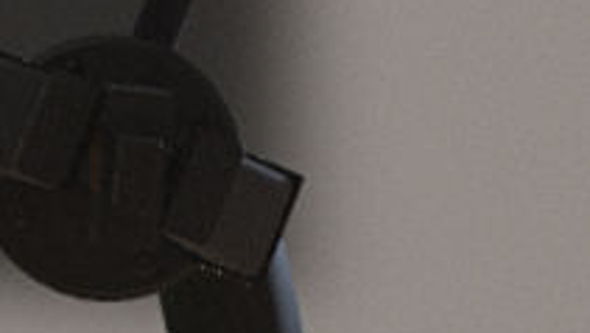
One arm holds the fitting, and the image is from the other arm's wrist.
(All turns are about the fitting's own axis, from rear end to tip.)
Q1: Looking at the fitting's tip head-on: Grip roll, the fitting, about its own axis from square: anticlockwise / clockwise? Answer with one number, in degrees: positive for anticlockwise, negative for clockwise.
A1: 16.2

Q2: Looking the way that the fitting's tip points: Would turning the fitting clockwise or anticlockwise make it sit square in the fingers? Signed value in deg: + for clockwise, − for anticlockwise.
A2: -16.2

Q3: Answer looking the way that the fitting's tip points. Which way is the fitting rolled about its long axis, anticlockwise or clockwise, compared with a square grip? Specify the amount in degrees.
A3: 16.2 degrees clockwise

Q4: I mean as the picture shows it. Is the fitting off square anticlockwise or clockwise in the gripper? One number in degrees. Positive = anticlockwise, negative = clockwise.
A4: 16.2

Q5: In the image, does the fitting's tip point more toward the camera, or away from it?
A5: Toward
